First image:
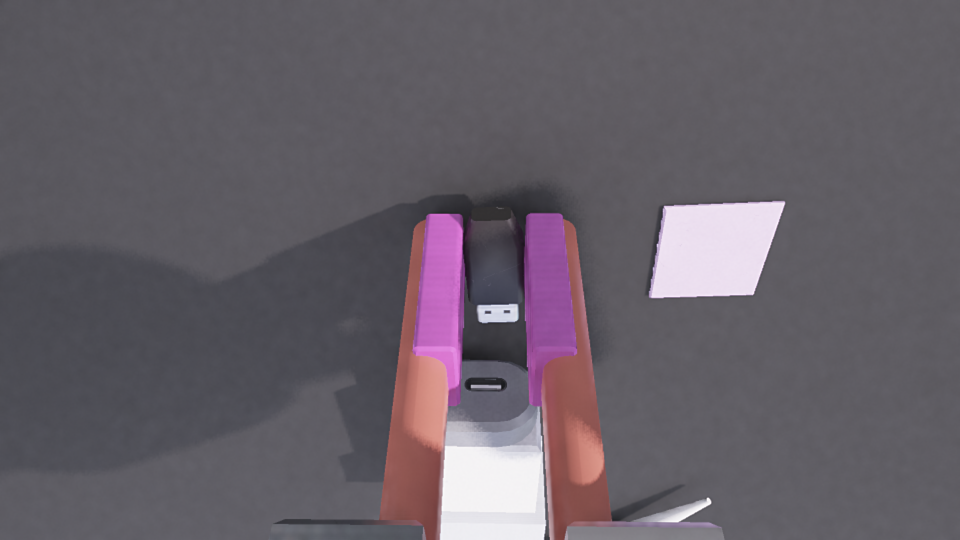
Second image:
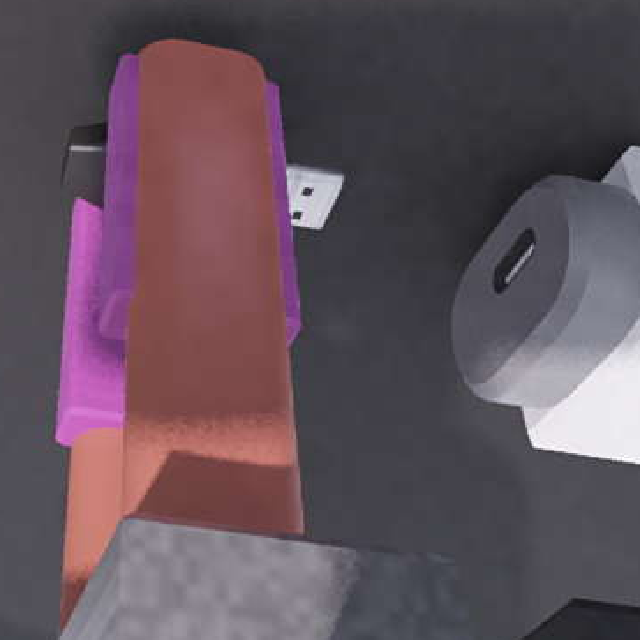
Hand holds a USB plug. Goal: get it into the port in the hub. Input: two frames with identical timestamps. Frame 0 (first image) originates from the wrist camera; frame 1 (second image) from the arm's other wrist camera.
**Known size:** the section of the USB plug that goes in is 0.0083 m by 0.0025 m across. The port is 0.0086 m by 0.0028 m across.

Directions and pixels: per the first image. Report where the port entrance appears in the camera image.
[485, 384]
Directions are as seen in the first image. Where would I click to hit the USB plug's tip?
[498, 317]
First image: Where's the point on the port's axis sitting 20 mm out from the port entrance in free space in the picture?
[484, 328]
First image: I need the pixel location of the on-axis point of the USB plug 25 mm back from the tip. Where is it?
[492, 226]
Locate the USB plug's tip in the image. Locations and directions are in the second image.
[332, 199]
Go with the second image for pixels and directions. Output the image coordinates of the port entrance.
[514, 261]
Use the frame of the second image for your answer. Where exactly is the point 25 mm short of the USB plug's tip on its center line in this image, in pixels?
[94, 163]
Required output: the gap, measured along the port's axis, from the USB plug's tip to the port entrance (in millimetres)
21.6 mm
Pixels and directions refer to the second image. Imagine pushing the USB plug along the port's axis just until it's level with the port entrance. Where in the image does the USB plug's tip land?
[523, 235]
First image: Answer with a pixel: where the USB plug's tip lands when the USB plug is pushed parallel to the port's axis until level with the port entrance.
[497, 378]
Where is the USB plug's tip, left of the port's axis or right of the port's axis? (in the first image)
right
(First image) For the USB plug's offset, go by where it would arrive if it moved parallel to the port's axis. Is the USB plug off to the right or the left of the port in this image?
The right
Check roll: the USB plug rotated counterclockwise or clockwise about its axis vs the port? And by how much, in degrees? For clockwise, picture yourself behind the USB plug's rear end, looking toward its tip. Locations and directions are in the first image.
counterclockwise, 0.6 degrees
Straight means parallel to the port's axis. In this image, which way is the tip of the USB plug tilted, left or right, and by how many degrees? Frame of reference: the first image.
Right, 2.5 degrees
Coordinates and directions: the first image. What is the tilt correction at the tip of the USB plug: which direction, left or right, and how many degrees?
Left, 2.5°
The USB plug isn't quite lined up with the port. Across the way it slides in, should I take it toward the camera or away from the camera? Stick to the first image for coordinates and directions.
toward
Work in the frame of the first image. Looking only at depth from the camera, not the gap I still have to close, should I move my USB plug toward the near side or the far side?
Toward the near side.
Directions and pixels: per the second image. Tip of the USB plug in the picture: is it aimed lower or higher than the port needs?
higher
